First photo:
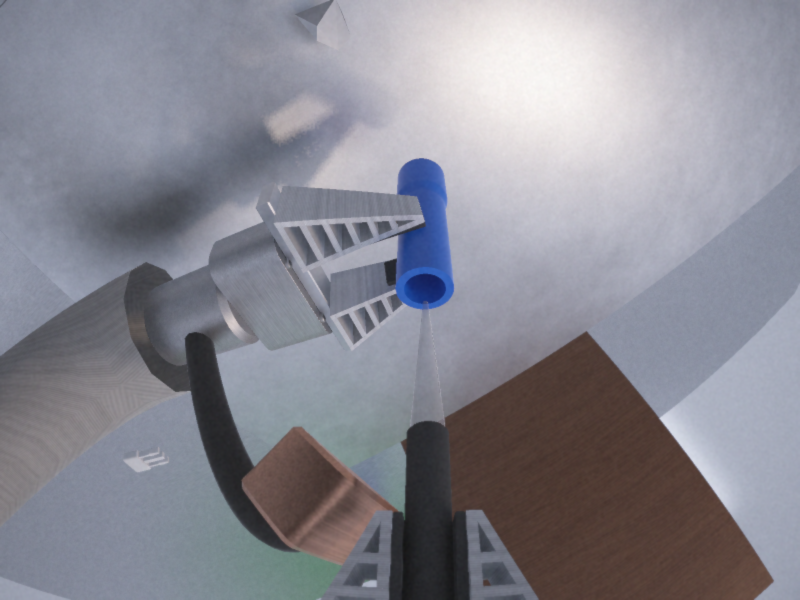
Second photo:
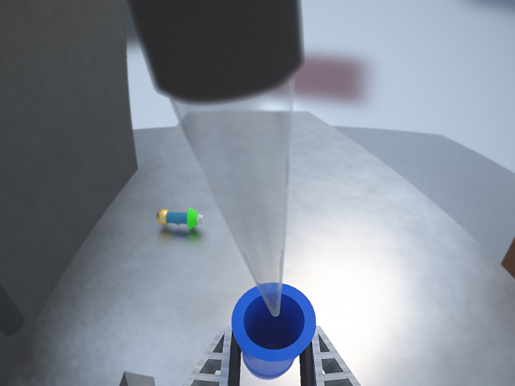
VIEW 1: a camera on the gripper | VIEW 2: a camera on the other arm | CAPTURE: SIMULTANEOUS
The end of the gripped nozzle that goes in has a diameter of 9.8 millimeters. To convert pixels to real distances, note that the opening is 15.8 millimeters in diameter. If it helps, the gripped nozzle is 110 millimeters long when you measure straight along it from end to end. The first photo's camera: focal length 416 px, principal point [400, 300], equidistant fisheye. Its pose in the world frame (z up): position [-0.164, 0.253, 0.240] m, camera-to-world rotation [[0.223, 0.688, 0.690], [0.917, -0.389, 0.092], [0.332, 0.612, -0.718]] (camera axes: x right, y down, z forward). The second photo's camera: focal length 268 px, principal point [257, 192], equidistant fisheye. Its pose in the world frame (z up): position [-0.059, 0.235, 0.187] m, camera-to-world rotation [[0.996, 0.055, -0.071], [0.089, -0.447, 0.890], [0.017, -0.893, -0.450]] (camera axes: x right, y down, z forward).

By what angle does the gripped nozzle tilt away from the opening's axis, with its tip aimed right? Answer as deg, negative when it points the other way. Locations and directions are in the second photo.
6

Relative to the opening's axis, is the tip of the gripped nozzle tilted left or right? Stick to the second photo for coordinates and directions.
right

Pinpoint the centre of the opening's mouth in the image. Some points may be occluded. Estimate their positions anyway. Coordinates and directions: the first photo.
[424, 289]

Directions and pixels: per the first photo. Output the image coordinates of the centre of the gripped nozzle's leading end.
[425, 303]

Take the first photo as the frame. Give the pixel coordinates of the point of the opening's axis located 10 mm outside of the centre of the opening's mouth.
[425, 308]

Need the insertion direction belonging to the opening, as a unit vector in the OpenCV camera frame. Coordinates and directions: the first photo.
[0.02, -0.71, 0.70]

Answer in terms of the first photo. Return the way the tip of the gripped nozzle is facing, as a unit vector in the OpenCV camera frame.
[0.03, -0.64, 0.77]

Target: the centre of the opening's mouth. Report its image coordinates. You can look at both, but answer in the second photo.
[274, 320]

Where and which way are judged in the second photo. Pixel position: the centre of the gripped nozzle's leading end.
[275, 312]

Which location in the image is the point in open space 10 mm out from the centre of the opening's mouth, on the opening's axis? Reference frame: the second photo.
[275, 309]

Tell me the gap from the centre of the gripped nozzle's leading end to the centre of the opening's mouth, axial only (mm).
7.2 mm

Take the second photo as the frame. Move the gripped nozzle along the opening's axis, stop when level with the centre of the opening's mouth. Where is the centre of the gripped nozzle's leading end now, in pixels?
[274, 320]

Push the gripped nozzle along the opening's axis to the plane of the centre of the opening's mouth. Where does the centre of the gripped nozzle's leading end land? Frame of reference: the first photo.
[425, 289]
